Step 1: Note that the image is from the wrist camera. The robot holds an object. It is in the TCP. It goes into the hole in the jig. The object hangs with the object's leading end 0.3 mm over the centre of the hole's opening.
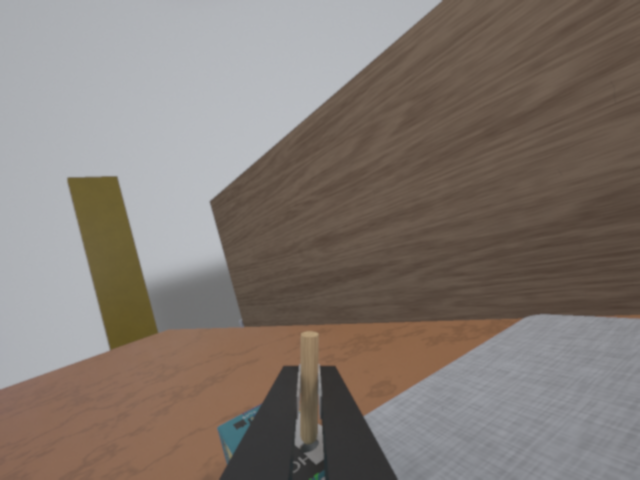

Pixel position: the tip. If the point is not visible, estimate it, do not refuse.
(308, 442)
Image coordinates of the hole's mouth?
(309, 445)
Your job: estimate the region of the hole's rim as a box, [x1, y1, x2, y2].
[299, 439, 318, 452]
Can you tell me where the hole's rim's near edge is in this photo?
(310, 450)
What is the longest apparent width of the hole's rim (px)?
20 px
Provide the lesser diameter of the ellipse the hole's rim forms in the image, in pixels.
11 px
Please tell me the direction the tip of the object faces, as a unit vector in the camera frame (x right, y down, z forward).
[-0.01, 1.00, 0.01]
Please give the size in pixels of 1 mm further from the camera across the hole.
1.7
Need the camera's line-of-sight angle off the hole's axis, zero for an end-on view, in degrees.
61 degrees
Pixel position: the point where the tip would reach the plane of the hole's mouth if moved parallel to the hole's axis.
(309, 443)
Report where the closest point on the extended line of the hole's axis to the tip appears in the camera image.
(308, 444)
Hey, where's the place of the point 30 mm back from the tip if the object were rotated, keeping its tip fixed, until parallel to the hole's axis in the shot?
(285, 358)
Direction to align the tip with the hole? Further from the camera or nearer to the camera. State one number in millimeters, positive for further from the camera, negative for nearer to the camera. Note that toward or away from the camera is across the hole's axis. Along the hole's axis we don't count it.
-1.2
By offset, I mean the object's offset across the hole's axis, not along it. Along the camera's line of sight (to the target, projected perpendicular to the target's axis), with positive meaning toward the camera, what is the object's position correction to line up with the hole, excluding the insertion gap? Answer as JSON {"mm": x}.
{"mm": 1.2}
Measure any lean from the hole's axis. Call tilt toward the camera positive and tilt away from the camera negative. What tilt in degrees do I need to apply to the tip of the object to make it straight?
+7°
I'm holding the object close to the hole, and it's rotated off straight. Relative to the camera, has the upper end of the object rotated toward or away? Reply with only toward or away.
toward
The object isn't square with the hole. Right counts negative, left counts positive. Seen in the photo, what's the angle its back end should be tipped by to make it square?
16°
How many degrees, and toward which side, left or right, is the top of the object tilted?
16 degrees, right
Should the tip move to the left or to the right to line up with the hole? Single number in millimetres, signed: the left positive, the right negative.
0.2
